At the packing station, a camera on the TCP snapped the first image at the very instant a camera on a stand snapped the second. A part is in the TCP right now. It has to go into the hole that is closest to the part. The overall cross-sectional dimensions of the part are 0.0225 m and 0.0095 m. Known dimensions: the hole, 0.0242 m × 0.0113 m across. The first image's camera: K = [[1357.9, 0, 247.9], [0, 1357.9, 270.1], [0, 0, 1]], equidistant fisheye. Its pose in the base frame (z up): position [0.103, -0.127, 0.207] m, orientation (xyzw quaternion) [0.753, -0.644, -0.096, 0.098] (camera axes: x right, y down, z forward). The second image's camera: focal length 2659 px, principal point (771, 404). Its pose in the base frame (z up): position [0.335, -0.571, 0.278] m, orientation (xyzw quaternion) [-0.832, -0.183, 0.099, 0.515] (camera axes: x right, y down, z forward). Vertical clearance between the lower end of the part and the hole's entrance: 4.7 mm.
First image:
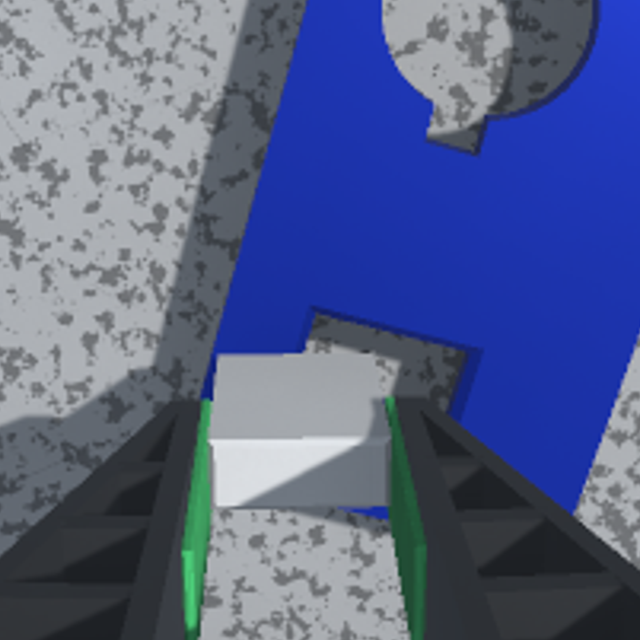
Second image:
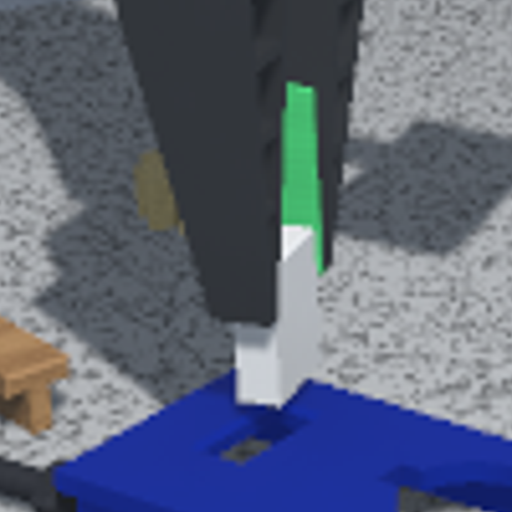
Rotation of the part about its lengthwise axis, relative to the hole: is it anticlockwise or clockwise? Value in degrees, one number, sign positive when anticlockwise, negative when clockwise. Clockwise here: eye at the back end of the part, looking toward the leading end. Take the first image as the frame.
+16
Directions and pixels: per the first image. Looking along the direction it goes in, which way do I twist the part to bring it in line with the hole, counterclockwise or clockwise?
Twist it 16° clockwise.
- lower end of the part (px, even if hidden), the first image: (296, 383)
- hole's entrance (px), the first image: (383, 371)
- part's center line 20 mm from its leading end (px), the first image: (298, 436)
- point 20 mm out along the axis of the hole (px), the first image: (395, 421)
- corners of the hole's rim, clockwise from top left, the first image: (316, 316), (471, 356), (449, 424), (295, 385)
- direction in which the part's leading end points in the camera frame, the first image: [0.02, -0.27, 0.96]
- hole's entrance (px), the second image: (257, 430)
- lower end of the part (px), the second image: (281, 384)
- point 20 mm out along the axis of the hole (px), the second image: (251, 345)
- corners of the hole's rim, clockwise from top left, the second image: (198, 446), (273, 402), (314, 414), (240, 459)
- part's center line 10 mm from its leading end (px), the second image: (278, 342)
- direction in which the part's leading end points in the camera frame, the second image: [-0.02, 0.89, 0.45]
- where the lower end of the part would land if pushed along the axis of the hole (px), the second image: (282, 403)
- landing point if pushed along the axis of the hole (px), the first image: (295, 372)
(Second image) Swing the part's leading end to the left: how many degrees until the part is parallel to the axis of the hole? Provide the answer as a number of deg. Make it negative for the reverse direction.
0
